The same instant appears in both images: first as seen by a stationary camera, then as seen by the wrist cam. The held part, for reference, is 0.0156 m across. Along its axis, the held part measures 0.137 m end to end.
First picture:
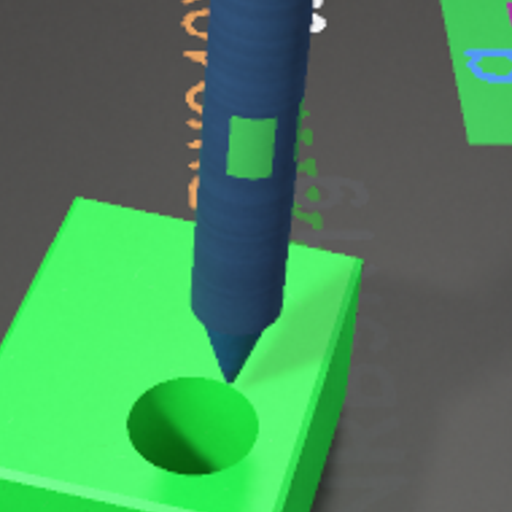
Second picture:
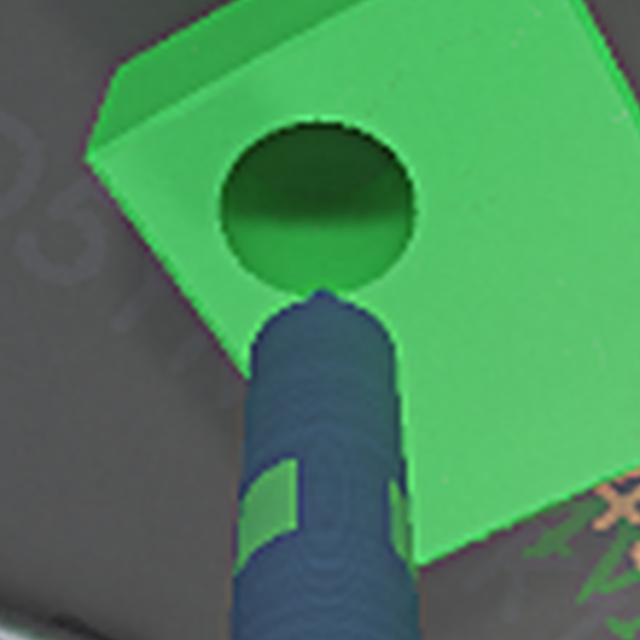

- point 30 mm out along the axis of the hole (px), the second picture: (318, 314)
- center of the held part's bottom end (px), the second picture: (322, 292)
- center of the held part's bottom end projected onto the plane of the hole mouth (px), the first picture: (228, 397)
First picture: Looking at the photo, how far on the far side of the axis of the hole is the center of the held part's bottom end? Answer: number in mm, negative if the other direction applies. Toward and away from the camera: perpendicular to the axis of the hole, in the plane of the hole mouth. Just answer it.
6.9
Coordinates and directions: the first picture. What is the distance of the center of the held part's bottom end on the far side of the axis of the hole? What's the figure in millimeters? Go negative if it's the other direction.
6.9
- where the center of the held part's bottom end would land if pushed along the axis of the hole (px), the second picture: (322, 279)
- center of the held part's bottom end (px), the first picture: (229, 381)
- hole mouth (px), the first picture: (193, 424)
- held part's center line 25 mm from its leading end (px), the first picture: (238, 276)
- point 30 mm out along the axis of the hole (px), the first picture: (202, 299)
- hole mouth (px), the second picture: (317, 210)
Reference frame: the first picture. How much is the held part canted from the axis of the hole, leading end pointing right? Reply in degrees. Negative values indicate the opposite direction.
0
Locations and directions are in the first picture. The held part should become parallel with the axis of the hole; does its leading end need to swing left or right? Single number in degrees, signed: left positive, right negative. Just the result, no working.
0
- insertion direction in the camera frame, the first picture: [-0.12, 0.79, 0.60]
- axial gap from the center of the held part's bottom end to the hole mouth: 4.1 mm
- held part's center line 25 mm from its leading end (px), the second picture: (323, 387)
